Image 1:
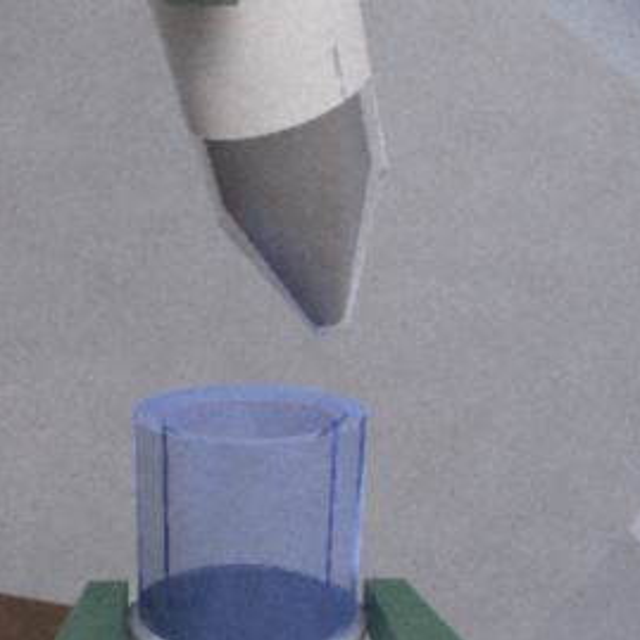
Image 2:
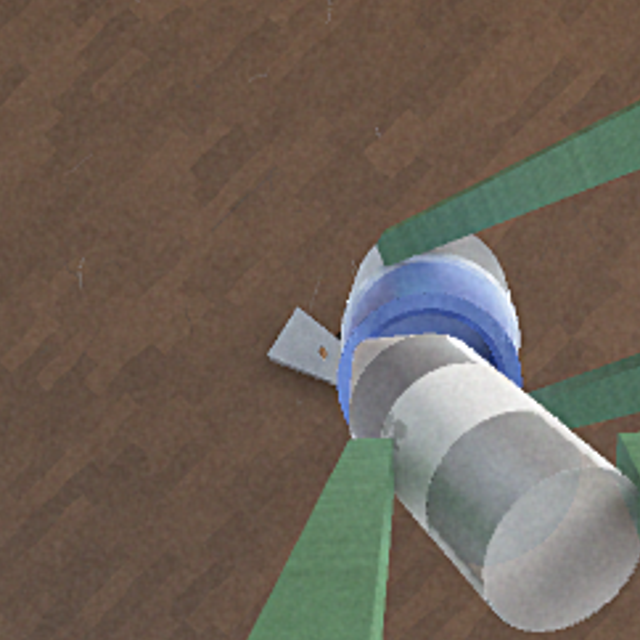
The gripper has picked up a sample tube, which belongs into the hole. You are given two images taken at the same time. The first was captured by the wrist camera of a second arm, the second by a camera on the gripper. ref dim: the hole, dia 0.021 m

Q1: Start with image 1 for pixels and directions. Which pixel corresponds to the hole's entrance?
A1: (249, 411)
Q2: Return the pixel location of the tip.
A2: (329, 323)
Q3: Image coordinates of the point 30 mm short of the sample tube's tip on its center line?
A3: (269, 71)
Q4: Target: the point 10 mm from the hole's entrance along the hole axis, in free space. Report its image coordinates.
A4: (251, 326)
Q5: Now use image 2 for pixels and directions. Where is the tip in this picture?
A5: (368, 354)
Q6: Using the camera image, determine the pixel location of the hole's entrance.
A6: (429, 384)
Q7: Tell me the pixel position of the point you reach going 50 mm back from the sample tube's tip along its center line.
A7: (541, 526)
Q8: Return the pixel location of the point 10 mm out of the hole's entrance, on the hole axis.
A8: (429, 403)
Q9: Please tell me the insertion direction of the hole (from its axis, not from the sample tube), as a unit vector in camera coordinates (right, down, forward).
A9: [0.00, -0.34, 0.94]
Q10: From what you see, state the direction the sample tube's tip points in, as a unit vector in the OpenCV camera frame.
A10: [-0.41, -0.43, 0.80]
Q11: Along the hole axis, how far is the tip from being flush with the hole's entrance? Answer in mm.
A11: 9 mm
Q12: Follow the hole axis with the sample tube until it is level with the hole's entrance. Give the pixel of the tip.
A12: (372, 338)
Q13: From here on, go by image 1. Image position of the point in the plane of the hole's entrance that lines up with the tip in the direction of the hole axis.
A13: (325, 400)
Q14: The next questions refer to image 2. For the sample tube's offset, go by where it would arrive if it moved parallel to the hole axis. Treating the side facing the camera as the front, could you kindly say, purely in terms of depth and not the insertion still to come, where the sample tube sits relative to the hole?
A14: In front of it
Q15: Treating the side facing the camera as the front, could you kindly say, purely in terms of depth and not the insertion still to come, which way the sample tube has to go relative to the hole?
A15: Toward the back
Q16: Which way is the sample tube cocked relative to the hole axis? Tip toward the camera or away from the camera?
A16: toward
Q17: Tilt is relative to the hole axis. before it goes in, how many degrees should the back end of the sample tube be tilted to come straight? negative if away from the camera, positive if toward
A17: +6°
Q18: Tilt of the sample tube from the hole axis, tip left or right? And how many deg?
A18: left, 25 degrees
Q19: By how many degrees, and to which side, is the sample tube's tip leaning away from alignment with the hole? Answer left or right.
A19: 25 degrees, left
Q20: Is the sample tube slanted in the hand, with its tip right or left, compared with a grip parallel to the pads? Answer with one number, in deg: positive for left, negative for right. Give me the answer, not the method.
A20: 24
